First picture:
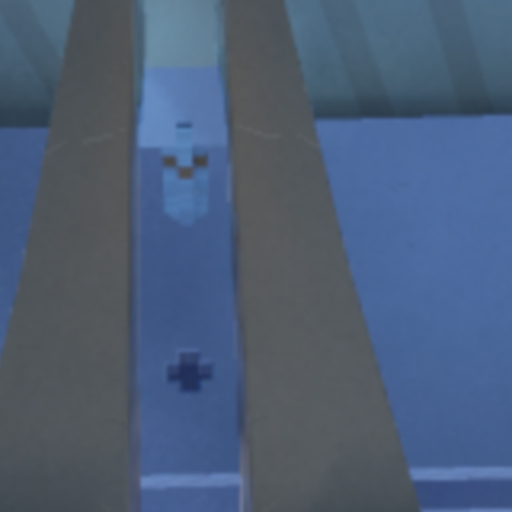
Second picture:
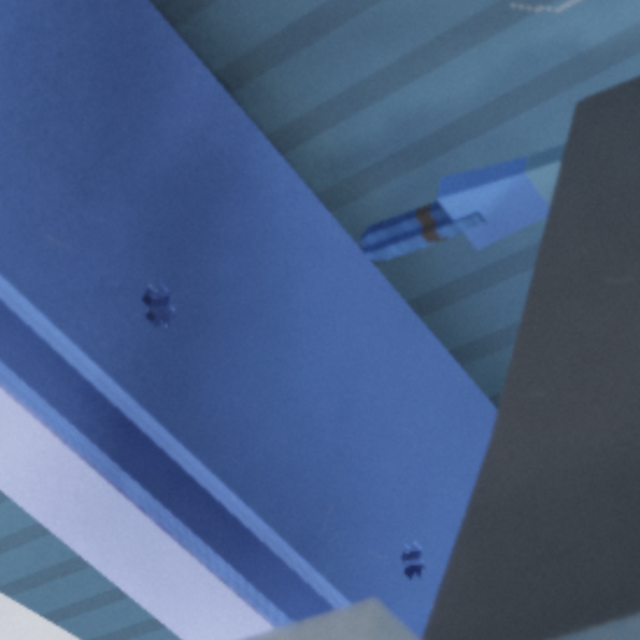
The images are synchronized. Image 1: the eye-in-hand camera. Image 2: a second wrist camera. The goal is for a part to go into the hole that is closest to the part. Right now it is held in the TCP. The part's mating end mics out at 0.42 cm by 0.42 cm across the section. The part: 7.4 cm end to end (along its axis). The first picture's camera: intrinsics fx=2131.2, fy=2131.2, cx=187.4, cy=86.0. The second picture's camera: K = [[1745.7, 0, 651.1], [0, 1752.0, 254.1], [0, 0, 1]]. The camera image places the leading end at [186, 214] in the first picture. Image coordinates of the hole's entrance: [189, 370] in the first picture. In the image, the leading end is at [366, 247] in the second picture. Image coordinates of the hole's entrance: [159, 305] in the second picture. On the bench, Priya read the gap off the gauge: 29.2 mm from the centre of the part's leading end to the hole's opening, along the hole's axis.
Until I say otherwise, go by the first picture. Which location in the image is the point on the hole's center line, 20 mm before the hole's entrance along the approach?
[186, 286]

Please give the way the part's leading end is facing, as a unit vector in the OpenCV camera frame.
[0.02, 0.69, 0.73]

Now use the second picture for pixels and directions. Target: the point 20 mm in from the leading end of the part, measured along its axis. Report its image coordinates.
[522, 191]

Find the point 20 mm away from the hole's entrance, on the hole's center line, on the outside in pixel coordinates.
[292, 279]

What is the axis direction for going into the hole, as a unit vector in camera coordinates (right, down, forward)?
[-0.88, 0.16, 0.45]

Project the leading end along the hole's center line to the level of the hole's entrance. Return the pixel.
[170, 287]

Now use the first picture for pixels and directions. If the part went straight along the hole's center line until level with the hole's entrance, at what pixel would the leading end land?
[190, 345]

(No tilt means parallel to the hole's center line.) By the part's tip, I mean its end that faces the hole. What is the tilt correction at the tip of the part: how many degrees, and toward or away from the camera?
10.8° away from the camera

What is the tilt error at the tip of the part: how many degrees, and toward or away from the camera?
10.8° toward the camera

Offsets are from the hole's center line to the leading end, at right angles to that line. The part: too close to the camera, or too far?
Too far

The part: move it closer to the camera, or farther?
Closer

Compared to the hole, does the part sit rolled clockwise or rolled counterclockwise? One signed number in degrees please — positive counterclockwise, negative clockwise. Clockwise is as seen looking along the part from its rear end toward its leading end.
0.0

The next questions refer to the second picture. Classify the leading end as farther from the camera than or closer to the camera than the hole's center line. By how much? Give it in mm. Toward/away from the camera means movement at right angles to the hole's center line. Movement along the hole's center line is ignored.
farther, 2.4 mm

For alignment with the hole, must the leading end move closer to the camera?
yes
